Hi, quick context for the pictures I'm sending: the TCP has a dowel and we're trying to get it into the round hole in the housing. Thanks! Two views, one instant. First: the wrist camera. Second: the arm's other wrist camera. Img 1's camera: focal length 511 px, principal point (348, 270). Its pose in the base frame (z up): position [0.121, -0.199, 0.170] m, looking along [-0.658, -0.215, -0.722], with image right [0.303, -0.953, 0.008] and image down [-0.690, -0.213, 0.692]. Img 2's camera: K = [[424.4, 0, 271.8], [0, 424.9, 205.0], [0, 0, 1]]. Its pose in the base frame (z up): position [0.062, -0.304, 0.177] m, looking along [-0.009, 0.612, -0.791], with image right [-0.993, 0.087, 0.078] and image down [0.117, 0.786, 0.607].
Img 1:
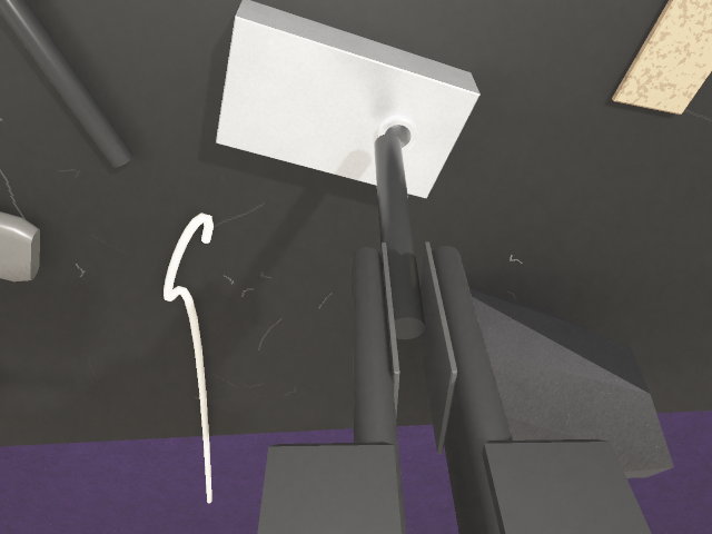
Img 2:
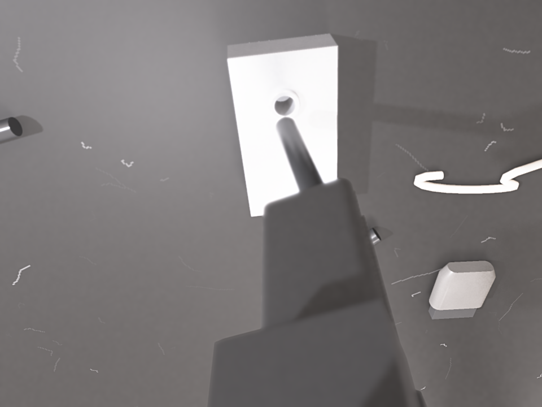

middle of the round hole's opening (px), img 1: (397, 137)
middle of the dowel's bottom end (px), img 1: (387, 145)
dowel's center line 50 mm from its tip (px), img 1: (400, 278)
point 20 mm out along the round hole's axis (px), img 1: (403, 174)
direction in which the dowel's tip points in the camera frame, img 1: [-0.01, -0.75, 0.66]
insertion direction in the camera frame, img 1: [-0.01, -0.69, 0.72]
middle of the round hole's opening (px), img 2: (284, 106)
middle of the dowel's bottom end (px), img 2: (285, 126)
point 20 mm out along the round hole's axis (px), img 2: (291, 131)
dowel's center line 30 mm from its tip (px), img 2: (303, 169)
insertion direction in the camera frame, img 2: [-0.08, -0.61, 0.79]
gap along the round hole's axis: 8.4 mm
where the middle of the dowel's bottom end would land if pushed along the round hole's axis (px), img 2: (283, 116)
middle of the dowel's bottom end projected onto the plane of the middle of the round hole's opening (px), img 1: (385, 131)
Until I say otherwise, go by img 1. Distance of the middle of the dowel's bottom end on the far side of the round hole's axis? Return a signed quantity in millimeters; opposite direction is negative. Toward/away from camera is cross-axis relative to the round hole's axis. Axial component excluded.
-2.6
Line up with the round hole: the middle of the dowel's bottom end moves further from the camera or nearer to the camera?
further
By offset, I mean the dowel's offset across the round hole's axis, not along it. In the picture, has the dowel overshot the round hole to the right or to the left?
It has overshot to the left.
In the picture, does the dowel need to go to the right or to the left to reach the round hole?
It needs to go to the right.
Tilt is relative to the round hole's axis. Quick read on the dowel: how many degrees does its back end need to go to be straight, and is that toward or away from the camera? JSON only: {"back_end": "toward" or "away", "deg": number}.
{"back_end": "toward", "deg": 5}
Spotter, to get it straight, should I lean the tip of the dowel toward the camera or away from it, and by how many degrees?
Away from the camera, 5°
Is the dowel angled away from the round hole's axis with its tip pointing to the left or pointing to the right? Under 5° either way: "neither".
neither
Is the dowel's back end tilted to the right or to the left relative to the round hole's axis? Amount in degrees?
left, 1°
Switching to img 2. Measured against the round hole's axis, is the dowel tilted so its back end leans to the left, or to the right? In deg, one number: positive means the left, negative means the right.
-5
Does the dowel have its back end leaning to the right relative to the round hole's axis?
yes
